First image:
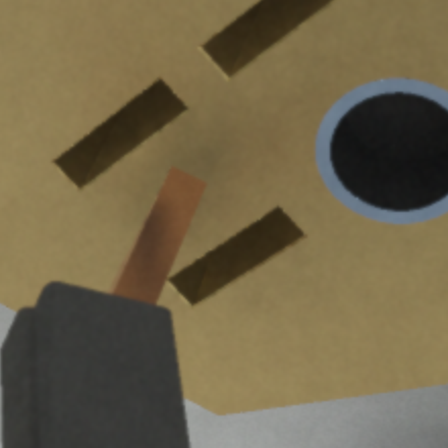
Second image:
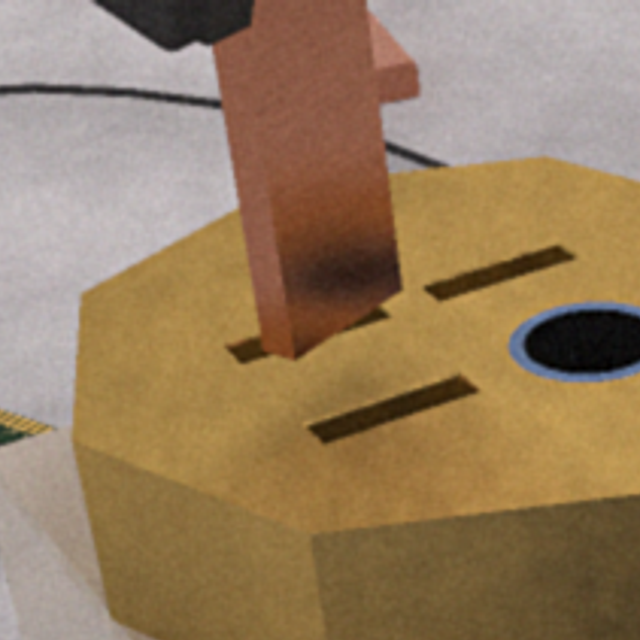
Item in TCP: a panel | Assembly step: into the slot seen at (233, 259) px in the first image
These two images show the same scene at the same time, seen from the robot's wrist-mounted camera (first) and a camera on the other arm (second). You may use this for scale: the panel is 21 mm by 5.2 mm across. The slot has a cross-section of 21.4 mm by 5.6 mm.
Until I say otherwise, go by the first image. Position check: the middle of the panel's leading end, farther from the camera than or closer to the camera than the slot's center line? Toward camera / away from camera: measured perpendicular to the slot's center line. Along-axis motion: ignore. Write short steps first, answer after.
The first image: tip at [159, 231], slot at [233, 259]
The second image: tip at [334, 321], slot at [392, 407]
Let g be the gap along the axis, d the offset away from the first image's camera, and s the offset to the right in the first image
s ≈ -11.0 mm
In the first image it looks -0.3 mm out along the axis: 0.57 g + 0.82 d + 0.04 s = -0.3
In the second image it looks 11.5 mm out along the axis: 0.87 g - 0.39 d - 0.3 s = 11.5
Solving: g = 7.2 mm, d = -4.9 mm
Answer: Closer
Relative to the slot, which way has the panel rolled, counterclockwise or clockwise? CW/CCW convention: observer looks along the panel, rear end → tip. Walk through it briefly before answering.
Across its tip, its midline runs from [142, 222] to [176, 239]
Matched to the slot, that would run from [146, 218] to [172, 244]
So it's rolled about 24° counterclockwise
Answer: Counterclockwise
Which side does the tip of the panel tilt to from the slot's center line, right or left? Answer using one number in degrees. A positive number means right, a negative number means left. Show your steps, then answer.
Tip at [159, 231]
10 mm back along its center line: [141, 271]
If it were straight, that would be at [142, 271]
The difference has a component of 0.4 px left
At about 7.57 px/mm, that's 0.4 / 7.57 = 0.1 mm
Its rear end leans asin(0.1 / 10) = 1° that way, so its tip points right
Answer: 1
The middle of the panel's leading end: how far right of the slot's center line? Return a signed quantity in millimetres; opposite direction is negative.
-11.0
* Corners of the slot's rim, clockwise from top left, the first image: [166, 281], [278, 207], [304, 236], [192, 307]
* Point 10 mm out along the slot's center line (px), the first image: [219, 298]
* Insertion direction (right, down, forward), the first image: [0.31, -0.58, 0.75]
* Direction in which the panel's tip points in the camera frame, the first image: [0.31, -0.59, 0.74]
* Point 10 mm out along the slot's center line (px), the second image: [383, 335]
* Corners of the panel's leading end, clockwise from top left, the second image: [263, 352], [371, 282], [403, 291], [295, 362]
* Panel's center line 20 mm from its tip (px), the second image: [312, 173]
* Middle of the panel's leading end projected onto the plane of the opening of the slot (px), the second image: [341, 371]
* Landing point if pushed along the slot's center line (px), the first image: [171, 204]
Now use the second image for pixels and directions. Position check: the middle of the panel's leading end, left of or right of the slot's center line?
Left
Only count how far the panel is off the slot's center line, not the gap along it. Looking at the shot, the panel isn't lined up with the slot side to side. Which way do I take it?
Right
